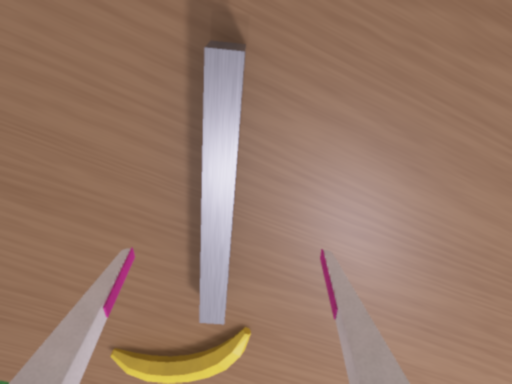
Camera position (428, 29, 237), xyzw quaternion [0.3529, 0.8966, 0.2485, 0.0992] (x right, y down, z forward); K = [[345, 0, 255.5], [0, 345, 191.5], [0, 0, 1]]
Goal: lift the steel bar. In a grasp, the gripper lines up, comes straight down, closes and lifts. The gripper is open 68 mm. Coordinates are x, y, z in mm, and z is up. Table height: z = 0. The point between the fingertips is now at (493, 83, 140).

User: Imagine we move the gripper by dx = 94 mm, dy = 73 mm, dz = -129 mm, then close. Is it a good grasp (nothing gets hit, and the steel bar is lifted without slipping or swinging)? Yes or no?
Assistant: No

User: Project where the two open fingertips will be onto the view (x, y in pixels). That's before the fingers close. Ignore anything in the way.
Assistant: (182, 257) and (261, 258)
